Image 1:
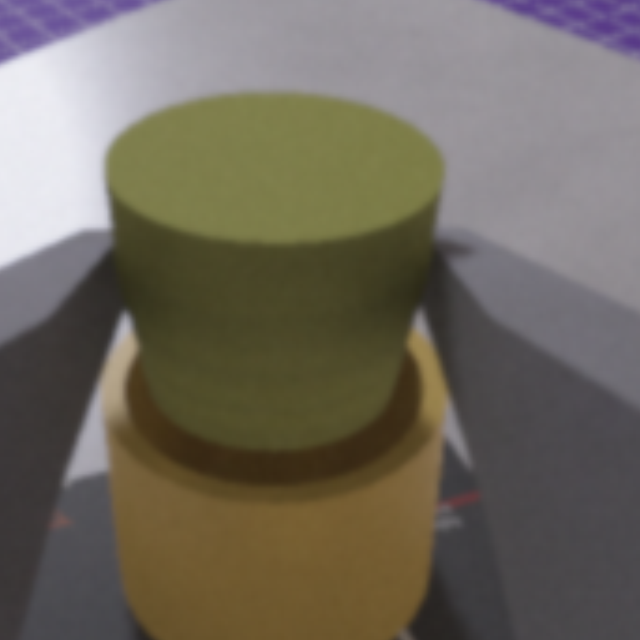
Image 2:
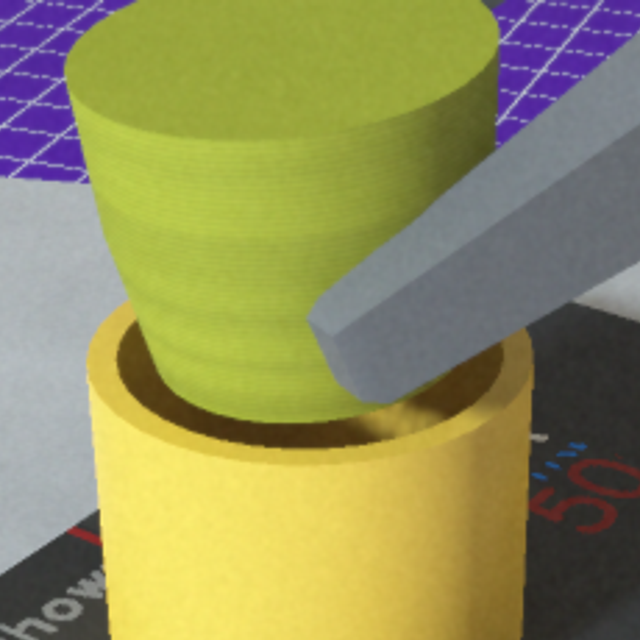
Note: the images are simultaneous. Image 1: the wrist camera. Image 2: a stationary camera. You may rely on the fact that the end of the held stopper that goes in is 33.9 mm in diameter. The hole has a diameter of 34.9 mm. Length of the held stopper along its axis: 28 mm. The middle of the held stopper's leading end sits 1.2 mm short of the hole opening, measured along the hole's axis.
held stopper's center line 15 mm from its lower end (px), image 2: (296, 186)
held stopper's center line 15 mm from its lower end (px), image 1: (272, 261)
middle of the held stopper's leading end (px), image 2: (312, 340)
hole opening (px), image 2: (310, 350)
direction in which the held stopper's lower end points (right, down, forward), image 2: [0.07, 0.79, 0.61]
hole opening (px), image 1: (273, 382)
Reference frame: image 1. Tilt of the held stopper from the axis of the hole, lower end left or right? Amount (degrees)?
1 deg left
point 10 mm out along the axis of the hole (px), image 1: (273, 312)
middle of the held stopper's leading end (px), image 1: (270, 374)
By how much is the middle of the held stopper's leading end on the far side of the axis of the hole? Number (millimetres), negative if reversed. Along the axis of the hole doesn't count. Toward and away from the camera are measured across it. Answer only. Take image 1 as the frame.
0.0
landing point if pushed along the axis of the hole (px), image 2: (312, 352)
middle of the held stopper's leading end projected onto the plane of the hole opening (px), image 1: (270, 382)
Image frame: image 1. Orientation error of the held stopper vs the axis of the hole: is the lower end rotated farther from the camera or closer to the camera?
closer
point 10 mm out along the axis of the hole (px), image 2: (308, 248)
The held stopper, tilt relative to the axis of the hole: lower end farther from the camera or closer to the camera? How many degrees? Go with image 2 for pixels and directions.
1 deg farther
